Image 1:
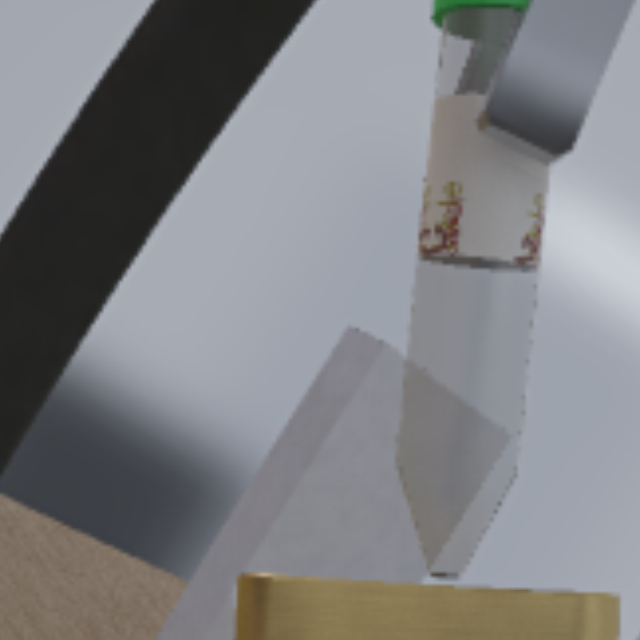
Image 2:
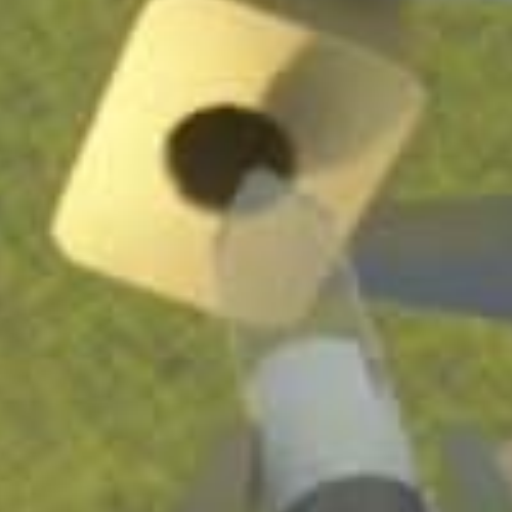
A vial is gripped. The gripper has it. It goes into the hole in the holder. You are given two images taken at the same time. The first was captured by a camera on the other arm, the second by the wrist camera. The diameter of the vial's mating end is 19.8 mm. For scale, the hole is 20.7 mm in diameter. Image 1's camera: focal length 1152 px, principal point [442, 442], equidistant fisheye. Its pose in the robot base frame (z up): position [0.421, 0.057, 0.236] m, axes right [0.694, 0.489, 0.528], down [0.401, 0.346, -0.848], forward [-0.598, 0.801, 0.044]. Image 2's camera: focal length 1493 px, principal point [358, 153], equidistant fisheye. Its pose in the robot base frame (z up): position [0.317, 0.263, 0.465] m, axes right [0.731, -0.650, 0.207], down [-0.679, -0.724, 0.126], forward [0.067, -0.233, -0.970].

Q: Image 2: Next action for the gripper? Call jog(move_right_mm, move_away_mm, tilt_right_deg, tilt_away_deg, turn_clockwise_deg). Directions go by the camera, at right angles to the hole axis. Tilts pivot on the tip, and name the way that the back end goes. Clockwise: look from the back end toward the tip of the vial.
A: jog(-5.2, -1.6, -12, 1, 0)
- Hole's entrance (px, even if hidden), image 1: [448, 588]
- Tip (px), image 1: [444, 576]
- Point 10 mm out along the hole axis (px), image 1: [452, 528]
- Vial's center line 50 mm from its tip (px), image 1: [477, 268]
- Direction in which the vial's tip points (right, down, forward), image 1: [-0.11, 0.99, 0.07]
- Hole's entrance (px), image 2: [229, 163]
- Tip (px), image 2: [259, 181]
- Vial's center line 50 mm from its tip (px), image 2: [313, 388]
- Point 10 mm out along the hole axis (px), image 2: [224, 198]
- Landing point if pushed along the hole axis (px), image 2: [259, 175]
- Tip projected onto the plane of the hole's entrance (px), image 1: [444, 587]
